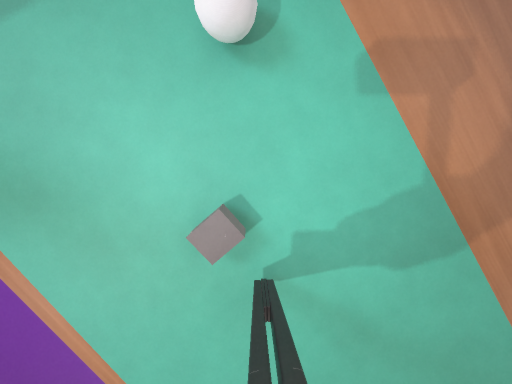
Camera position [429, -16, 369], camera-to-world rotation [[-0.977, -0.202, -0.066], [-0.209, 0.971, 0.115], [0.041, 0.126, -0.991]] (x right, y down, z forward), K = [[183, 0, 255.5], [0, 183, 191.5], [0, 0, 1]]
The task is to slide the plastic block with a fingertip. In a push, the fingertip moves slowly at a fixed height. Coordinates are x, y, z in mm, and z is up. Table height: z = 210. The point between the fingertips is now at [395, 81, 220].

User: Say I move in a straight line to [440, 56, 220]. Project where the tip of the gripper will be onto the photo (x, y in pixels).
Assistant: [218, 248]

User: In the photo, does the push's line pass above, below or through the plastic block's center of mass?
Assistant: Below it

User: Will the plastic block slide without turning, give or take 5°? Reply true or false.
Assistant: false
